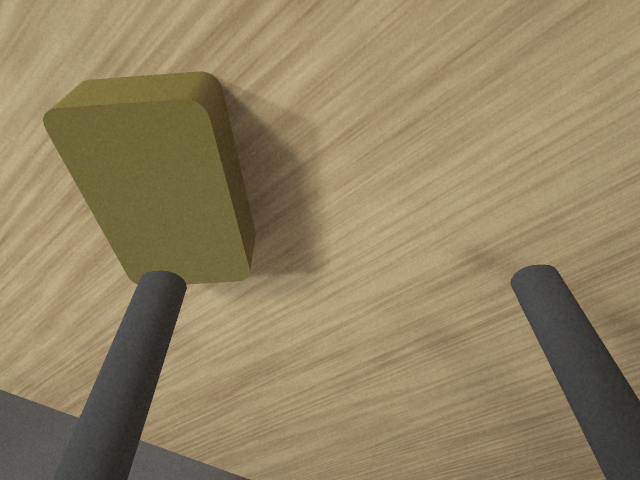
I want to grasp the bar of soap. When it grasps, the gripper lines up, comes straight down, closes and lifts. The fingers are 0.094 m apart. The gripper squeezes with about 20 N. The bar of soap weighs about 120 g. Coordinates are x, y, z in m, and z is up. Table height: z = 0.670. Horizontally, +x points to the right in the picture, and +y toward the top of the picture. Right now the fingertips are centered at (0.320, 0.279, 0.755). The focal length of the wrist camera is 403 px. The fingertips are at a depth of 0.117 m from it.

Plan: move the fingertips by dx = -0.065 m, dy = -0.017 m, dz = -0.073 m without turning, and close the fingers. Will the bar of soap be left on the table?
No.

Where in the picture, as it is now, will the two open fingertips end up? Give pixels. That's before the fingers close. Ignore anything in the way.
(88, 189) and (296, 186)

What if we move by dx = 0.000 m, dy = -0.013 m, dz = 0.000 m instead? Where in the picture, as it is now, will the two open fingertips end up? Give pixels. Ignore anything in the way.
(195, 310) and (497, 306)

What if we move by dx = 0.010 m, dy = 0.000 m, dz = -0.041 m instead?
(239, 200) and (496, 196)

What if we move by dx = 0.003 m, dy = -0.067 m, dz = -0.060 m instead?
(247, 285) and (431, 282)

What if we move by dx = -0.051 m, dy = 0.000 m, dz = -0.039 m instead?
(69, 204) and (329, 200)

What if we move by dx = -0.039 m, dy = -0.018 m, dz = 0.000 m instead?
(76, 323) and (371, 318)

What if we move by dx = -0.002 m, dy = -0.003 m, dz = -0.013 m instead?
(191, 259) and (484, 254)

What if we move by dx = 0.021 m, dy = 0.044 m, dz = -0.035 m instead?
(257, 85) and (589, 80)
